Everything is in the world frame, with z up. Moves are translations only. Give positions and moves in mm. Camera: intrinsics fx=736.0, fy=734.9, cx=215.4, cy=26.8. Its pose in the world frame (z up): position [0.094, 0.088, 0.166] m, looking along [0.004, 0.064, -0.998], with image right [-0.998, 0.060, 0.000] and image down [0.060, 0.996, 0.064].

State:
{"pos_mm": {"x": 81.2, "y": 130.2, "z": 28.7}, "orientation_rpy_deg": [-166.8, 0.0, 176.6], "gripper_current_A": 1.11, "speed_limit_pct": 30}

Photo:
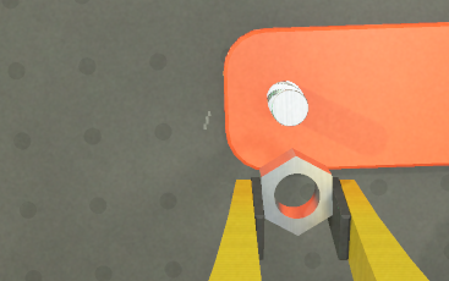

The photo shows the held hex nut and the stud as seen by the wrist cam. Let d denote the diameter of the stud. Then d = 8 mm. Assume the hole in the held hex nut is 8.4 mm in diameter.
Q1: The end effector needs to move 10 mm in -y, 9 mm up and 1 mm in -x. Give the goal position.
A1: {"x": 80.2, "y": 120.2, "z": 37.7}

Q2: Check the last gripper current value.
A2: 1.11 A
